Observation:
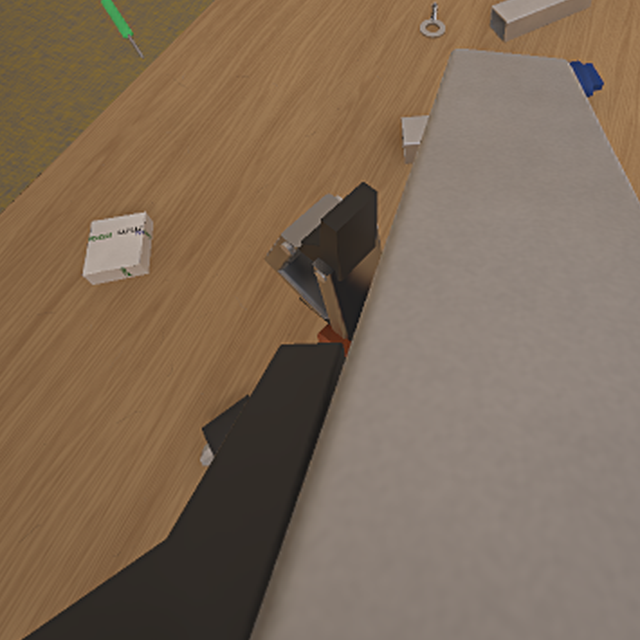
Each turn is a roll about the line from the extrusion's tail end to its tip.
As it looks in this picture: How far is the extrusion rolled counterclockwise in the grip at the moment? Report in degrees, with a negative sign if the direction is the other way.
-8
